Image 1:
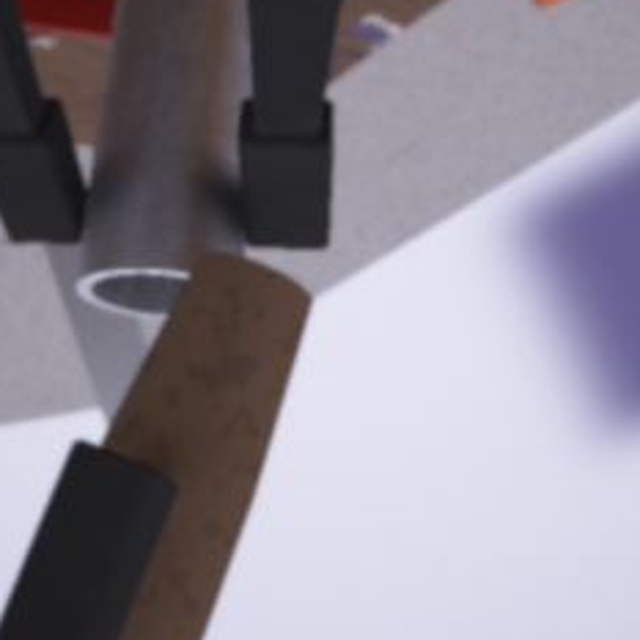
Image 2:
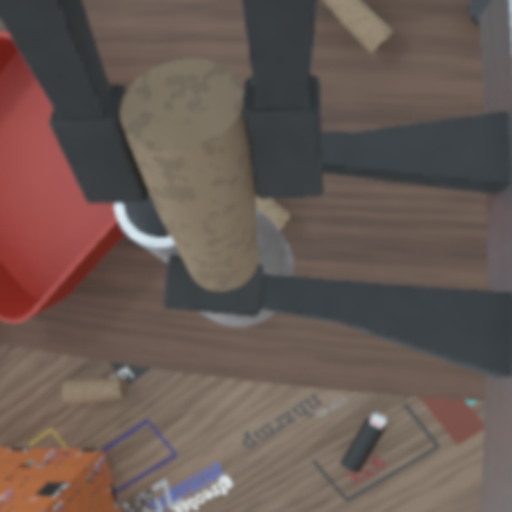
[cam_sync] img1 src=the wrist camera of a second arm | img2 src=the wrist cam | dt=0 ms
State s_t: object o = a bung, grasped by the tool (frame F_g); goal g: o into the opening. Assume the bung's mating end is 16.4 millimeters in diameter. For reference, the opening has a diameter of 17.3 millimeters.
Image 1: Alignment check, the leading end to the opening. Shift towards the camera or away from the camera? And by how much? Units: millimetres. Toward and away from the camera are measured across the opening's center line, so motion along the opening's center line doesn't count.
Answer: away, 15.4 mm
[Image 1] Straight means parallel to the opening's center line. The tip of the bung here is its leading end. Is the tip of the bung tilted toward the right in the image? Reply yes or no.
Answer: yes
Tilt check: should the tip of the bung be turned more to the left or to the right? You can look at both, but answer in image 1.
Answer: left
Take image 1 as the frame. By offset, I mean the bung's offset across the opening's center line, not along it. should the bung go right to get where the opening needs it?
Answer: no
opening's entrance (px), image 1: (159, 296)
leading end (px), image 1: (255, 281)
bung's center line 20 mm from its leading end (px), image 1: (183, 456)
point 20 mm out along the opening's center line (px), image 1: (148, 457)
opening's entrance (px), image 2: (163, 195)
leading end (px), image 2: (223, 260)
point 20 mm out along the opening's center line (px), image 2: (130, 161)
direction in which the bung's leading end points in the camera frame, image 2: [0.03, 0.58, 0.82]
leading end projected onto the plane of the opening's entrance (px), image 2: (225, 262)
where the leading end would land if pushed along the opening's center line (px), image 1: (256, 261)
